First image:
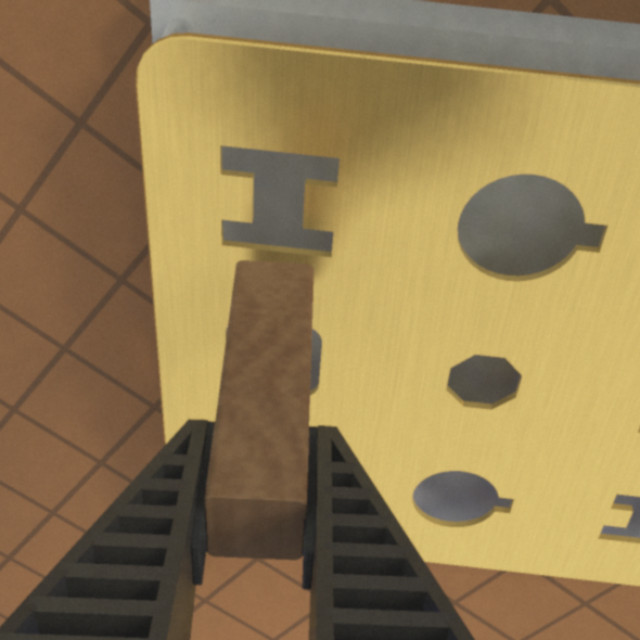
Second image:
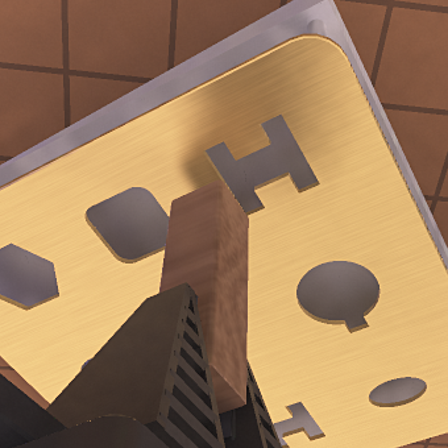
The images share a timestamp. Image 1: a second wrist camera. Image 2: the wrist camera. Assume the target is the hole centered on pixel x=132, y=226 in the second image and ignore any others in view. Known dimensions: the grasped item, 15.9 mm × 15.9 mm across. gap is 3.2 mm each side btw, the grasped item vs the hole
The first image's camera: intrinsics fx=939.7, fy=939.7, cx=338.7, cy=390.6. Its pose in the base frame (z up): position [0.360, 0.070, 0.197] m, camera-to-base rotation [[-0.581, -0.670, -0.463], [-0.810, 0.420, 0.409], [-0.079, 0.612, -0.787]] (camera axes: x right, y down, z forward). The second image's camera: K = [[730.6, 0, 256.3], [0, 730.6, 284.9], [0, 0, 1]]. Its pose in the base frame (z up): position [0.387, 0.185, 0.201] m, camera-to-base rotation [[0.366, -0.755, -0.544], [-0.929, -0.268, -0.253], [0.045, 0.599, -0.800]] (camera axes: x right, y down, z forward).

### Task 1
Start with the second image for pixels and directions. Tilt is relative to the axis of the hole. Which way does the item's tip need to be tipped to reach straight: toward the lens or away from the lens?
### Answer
Away from the lens, by 4°.
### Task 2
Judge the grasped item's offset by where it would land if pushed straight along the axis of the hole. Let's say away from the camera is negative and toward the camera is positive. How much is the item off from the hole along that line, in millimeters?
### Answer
+17.3 mm
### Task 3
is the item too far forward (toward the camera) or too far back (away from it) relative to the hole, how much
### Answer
too far forward, 17.3 mm
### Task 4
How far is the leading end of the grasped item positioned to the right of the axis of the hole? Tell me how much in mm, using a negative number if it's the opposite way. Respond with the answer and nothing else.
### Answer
19.9
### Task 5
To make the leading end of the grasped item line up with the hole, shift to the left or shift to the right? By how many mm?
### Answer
19.9 mm left
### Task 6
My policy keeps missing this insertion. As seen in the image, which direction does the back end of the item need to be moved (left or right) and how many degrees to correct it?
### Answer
Left, 3 degrees
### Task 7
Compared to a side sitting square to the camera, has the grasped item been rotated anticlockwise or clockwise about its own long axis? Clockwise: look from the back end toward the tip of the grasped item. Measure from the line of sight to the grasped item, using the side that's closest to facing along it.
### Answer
anticlockwise
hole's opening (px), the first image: (273, 359)
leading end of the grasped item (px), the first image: (274, 292)
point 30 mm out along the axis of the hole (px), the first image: (253, 452)
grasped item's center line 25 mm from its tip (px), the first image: (267, 374)
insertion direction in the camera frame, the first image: [0.09, -0.68, 0.73]
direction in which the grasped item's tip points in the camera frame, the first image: [0.00, -0.69, 0.72]
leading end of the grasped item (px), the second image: (210, 210)
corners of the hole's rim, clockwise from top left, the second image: (78, 212), (143, 181), (186, 240), (123, 267)
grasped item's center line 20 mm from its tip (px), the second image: (206, 260)
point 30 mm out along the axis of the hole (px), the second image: (113, 293)
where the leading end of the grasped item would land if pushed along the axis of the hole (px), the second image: (213, 193)
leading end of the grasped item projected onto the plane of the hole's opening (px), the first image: (279, 267)
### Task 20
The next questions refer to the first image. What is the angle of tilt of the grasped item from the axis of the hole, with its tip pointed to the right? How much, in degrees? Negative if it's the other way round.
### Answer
-5
